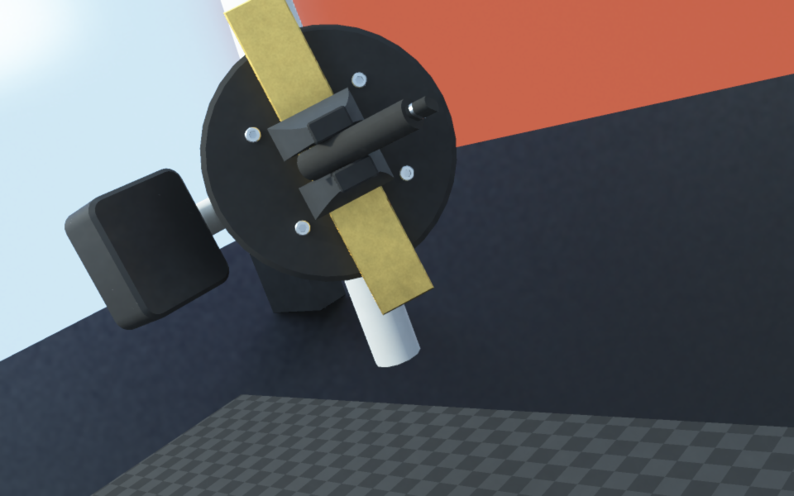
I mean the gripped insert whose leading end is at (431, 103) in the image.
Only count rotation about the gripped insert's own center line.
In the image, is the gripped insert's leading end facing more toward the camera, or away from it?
Toward
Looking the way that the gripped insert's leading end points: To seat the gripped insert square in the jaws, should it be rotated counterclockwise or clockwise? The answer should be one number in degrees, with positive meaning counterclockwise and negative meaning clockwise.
-31.9
